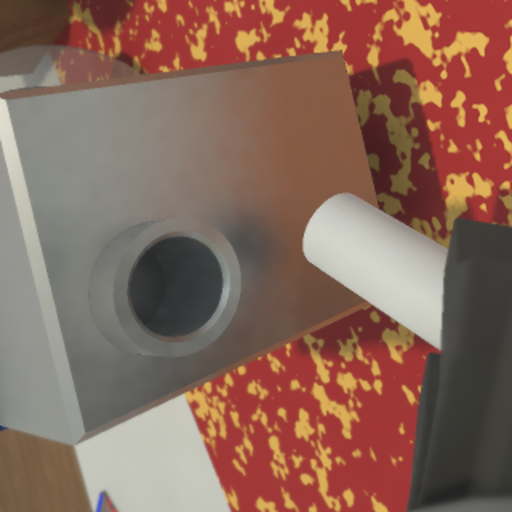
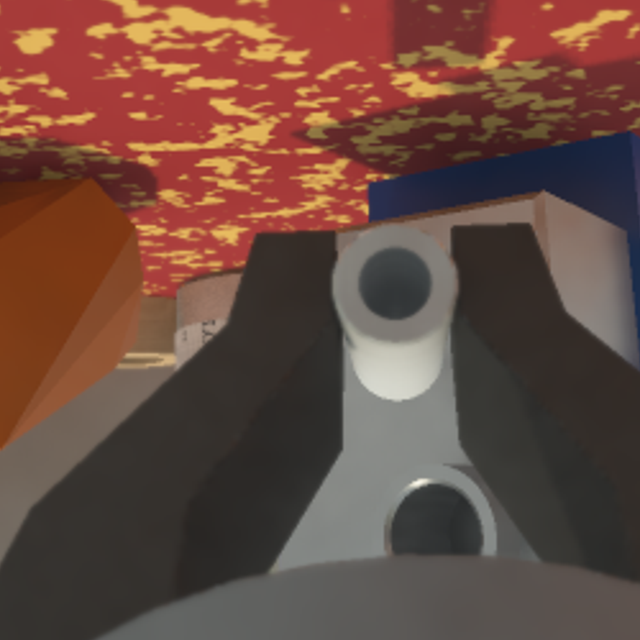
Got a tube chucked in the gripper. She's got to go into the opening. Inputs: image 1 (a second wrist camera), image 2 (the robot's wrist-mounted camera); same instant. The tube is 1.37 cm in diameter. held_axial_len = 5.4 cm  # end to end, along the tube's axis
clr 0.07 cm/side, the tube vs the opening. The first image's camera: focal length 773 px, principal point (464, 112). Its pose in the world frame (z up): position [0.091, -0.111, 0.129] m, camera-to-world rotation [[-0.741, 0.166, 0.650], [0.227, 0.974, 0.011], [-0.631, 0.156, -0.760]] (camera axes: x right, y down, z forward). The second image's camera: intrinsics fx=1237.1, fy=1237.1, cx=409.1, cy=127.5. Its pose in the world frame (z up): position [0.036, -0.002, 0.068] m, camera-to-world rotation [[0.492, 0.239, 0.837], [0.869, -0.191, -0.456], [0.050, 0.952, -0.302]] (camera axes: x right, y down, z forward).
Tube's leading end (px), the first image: (333, 229)
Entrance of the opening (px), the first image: (181, 285)
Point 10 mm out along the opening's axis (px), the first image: (216, 284)
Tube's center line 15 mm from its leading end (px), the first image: (395, 267)
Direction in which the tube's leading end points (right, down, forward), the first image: [-0.76, -0.34, 0.55]
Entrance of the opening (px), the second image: (432, 537)
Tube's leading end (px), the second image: (397, 353)
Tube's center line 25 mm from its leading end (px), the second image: (396, 326)
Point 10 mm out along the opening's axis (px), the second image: (398, 540)
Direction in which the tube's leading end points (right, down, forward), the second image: [0.00, 0.32, 0.95]
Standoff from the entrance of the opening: 5.6 mm
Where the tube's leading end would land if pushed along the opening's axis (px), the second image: (415, 357)
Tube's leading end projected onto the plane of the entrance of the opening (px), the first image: (313, 231)
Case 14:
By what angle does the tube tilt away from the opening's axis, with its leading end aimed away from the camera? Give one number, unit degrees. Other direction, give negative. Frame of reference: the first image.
-8
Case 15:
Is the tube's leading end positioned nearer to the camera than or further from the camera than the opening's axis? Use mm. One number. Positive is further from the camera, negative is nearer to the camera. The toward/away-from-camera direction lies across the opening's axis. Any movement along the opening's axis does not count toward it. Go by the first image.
25.5
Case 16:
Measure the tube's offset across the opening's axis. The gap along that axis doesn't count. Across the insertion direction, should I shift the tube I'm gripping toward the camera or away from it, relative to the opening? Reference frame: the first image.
I should shift it toward the camera.
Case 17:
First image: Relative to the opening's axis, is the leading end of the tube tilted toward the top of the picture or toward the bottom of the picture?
Up
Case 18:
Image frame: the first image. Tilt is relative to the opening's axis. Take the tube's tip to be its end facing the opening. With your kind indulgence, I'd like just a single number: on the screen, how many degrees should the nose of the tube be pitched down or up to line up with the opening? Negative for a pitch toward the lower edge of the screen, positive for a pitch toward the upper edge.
-29°
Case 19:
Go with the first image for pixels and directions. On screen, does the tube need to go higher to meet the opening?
No
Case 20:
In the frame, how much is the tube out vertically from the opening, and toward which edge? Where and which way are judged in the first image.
7.2 mm, toward the top edge
